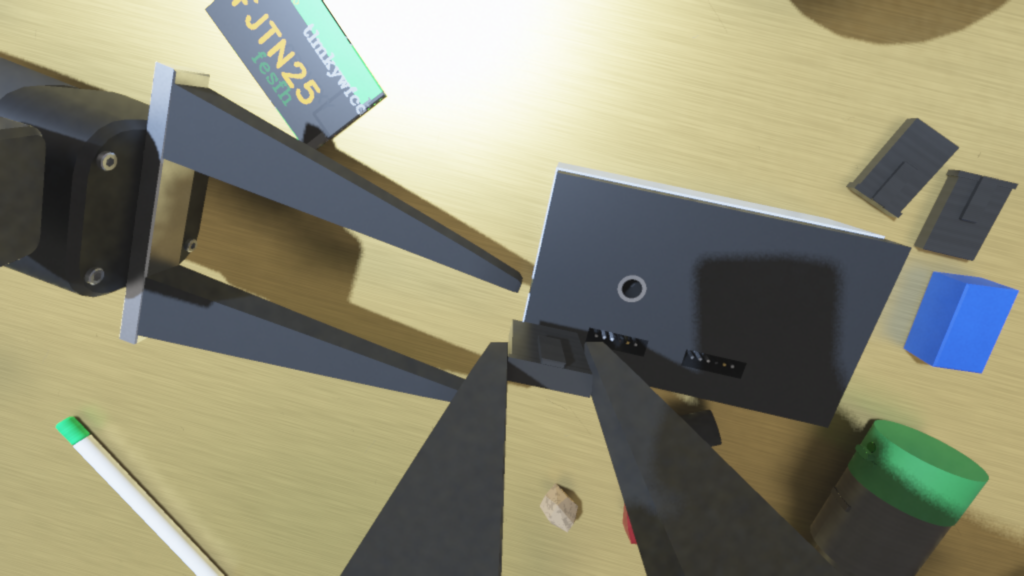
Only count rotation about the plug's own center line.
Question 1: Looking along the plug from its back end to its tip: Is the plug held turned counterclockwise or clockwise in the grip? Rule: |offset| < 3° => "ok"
Clockwise

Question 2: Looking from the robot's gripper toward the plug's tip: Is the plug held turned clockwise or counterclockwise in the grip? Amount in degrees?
13° clockwise

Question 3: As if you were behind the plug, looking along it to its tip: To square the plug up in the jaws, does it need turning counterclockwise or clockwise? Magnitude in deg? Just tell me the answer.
13° counterclockwise

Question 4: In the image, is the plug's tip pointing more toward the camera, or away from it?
Away
